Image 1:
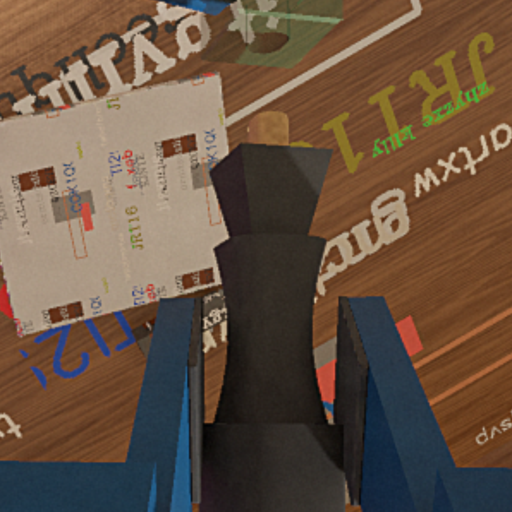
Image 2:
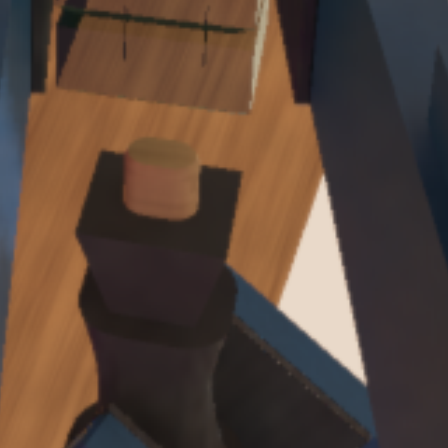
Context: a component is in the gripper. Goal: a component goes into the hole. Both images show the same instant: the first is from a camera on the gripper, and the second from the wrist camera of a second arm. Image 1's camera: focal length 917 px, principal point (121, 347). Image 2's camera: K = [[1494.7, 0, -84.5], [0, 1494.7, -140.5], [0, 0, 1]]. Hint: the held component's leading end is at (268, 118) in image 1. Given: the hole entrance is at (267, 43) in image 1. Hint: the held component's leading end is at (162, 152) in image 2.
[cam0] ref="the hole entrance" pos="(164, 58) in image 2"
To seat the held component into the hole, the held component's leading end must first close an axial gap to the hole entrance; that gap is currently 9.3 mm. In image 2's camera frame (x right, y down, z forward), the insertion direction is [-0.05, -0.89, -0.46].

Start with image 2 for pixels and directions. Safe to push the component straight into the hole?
Yes. It's lined up and straight, so push it straight in.
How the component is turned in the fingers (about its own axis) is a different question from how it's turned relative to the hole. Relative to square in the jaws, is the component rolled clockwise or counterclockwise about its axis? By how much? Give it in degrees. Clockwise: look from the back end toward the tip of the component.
18° clockwise
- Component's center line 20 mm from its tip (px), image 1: (268, 286)
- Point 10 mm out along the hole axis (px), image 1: (267, 125)
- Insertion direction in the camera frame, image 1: [0.01, -1.00, 0.08]
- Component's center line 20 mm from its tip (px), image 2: (156, 335)
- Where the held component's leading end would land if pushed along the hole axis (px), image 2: (164, 58)
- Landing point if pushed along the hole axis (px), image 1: (267, 43)
